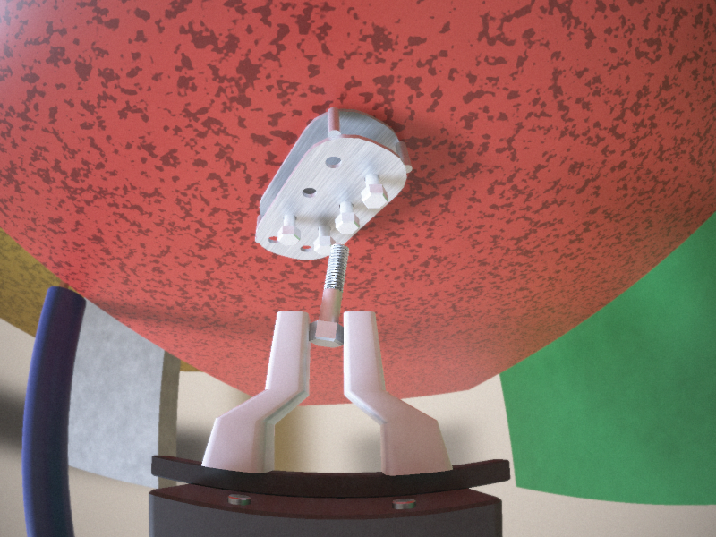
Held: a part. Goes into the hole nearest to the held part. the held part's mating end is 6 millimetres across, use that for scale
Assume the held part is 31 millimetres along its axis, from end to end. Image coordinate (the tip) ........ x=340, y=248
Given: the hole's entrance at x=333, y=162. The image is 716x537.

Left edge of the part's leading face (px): x=331, y=247
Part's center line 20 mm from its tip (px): x=330, y=306
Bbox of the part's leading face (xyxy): [331, 243, 349, 252]
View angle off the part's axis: 60 degrees
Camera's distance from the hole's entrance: 13.7 cm
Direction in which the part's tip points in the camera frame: [0.11, -0.89, 0.45]
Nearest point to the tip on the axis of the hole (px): x=337, y=252
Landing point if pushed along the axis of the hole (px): x=335, y=157
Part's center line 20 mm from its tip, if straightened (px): x=343, y=306
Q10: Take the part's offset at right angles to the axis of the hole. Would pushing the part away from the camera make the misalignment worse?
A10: No
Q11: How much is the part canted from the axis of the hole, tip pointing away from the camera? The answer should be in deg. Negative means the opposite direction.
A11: -3
